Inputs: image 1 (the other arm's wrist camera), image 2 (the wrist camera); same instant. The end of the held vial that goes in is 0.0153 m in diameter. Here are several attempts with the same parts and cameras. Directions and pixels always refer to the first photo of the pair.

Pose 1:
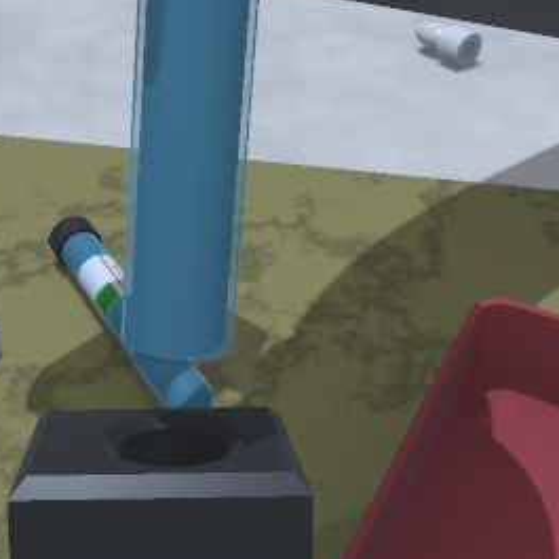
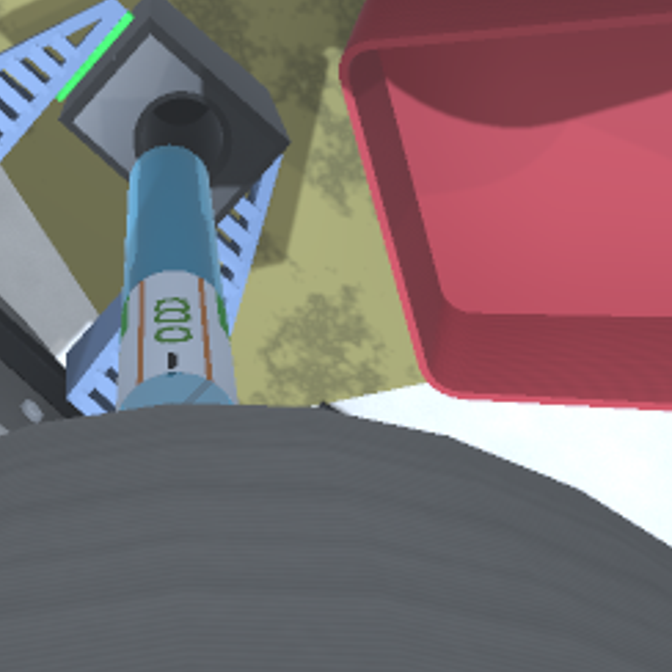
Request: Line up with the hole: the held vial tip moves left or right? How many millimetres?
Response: Left, 0.6 mm
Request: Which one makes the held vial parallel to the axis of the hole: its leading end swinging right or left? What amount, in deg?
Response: Right, 4 deg

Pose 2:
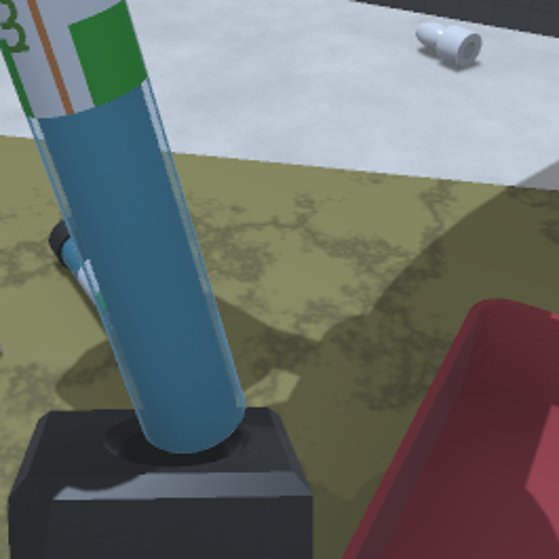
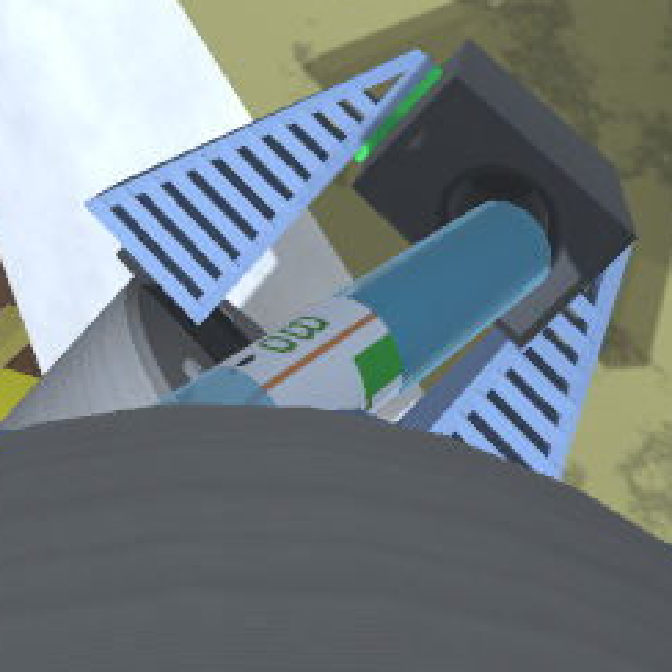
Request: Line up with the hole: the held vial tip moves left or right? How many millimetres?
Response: Left, 3.2 mm
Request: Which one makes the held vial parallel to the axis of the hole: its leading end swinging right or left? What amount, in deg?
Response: Left, 15 deg
